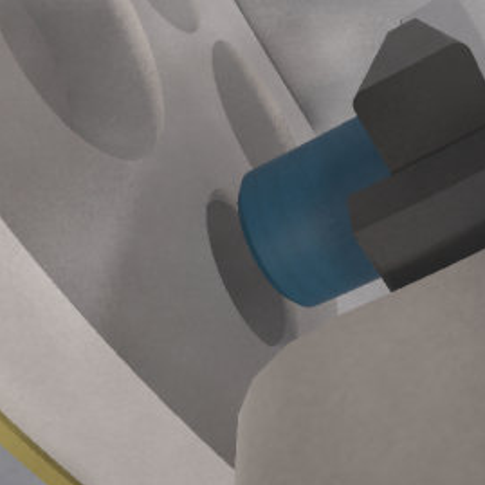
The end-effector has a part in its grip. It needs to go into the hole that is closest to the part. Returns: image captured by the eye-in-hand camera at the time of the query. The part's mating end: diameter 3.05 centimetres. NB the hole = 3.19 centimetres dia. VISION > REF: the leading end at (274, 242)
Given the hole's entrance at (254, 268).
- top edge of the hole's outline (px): (223, 196)
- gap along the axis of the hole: 5 mm
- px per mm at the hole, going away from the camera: 1.7
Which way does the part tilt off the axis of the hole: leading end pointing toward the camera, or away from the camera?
away
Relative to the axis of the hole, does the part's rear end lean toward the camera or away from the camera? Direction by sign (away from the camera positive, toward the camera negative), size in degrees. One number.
-4
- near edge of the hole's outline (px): (226, 281)
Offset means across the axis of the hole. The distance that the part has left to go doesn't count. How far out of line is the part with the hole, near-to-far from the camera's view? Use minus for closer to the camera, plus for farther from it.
+3 mm
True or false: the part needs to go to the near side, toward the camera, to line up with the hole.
True
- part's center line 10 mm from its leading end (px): (317, 222)
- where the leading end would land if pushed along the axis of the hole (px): (252, 251)
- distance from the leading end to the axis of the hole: 4 mm
